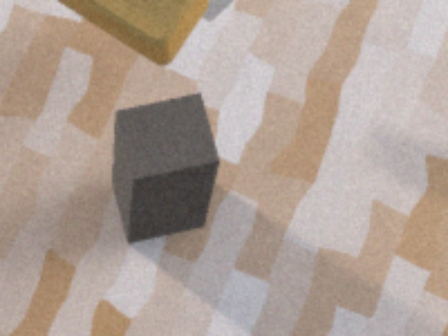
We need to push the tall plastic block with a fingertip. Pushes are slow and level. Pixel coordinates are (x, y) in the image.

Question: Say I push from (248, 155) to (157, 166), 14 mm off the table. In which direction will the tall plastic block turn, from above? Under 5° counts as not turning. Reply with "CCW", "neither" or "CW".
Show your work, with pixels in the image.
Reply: In the image, it goes mostly left.
The center of mass is at (162, 172). Projected to the push's height, it's at (159, 190).
The push's line passes above the center of mass.
Pushing left, above the center of mass, turns it counterclockwise.
Answer: CCW
